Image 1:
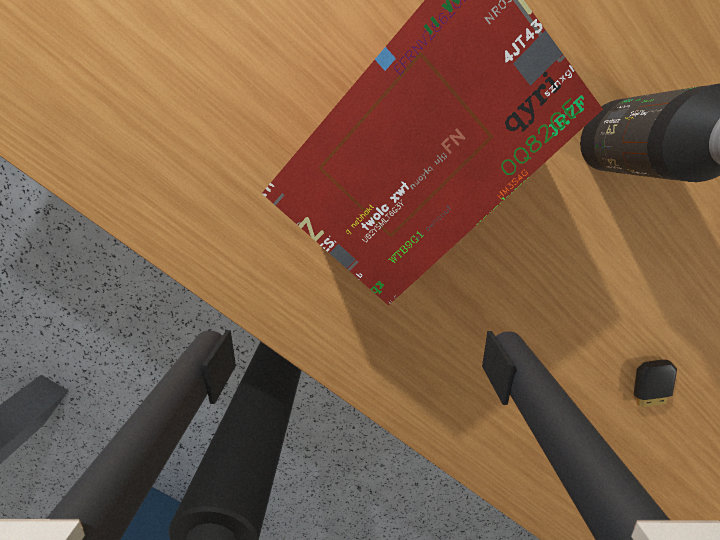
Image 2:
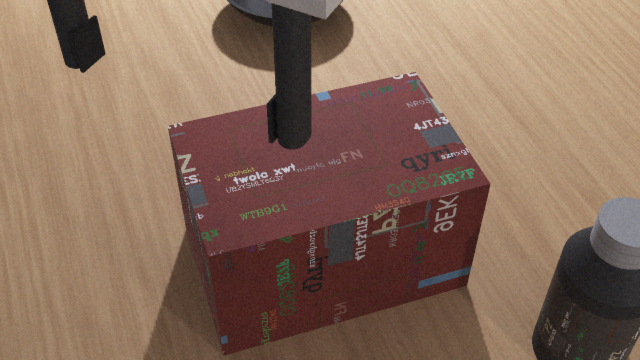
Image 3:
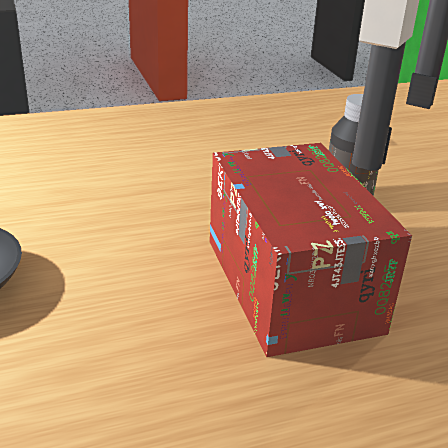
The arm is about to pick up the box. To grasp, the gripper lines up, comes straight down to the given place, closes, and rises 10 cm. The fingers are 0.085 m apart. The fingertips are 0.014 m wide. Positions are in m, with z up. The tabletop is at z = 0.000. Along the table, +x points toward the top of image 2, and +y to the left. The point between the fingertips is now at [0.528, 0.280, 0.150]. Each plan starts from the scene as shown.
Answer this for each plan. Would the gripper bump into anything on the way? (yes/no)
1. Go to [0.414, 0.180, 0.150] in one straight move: no
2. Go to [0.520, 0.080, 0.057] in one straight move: yes
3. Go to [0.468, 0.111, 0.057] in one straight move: no
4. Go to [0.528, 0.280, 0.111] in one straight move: no
